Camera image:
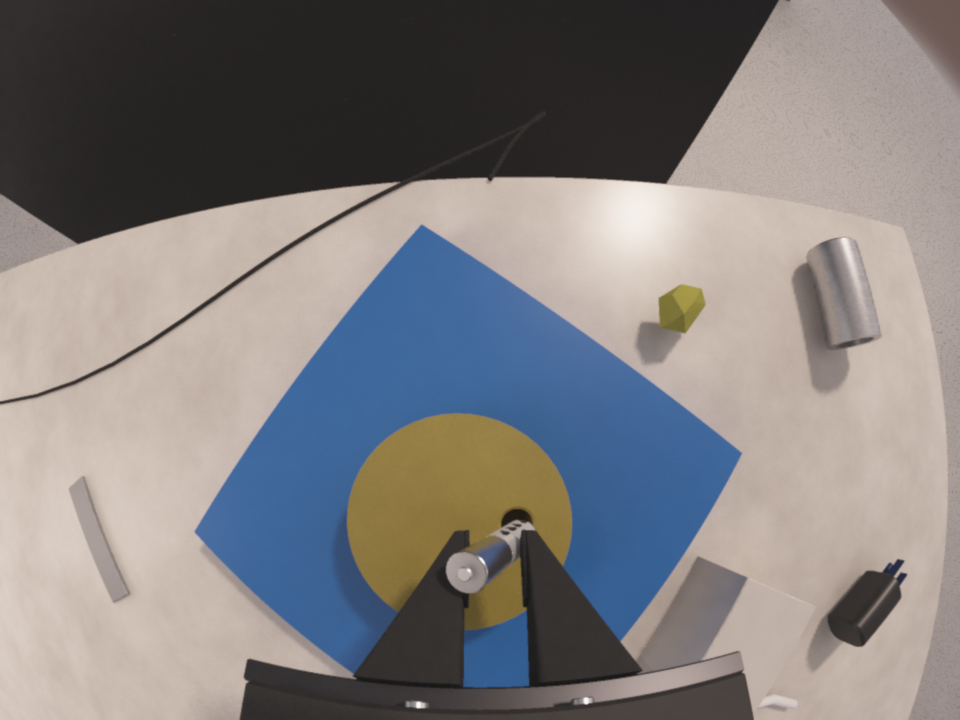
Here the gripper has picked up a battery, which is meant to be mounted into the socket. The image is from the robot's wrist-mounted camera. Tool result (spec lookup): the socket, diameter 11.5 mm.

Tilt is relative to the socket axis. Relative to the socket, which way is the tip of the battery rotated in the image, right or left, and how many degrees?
Right, 21.7 degrees

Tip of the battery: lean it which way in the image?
Left

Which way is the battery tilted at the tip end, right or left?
Right

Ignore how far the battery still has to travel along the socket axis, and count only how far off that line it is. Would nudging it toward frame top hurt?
No

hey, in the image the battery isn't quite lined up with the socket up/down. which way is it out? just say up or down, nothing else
down
